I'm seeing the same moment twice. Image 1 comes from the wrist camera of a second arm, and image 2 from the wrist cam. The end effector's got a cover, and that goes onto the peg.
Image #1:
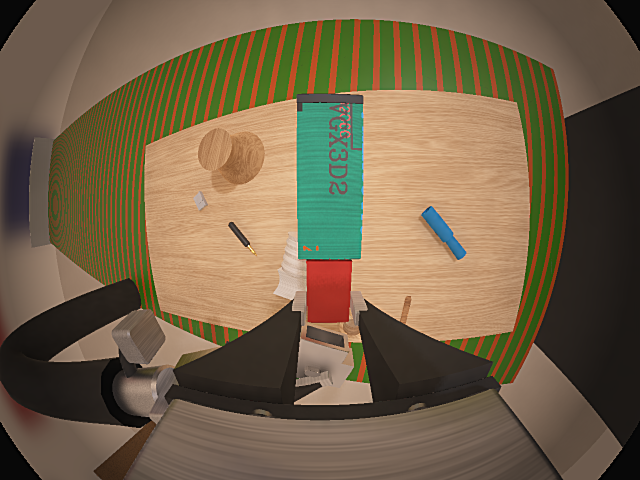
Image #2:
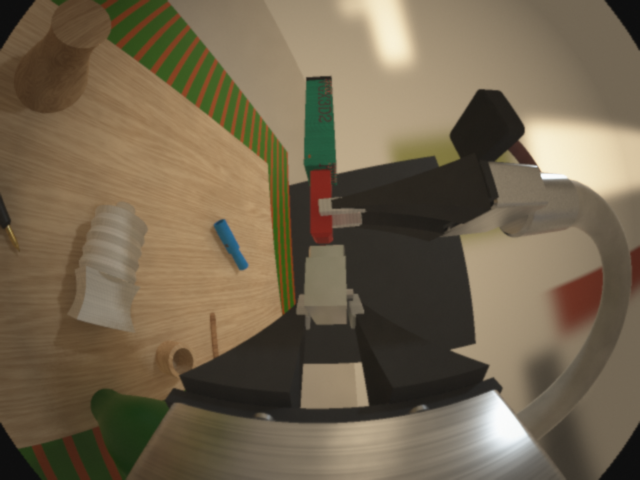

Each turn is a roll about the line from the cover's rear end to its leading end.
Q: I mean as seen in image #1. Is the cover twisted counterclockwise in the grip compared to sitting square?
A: no

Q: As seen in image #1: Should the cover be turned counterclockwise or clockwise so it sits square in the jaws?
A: counterclockwise

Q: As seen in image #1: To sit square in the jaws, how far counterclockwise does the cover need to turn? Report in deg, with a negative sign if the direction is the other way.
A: 5.7

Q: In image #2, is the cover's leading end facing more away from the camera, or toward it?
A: away
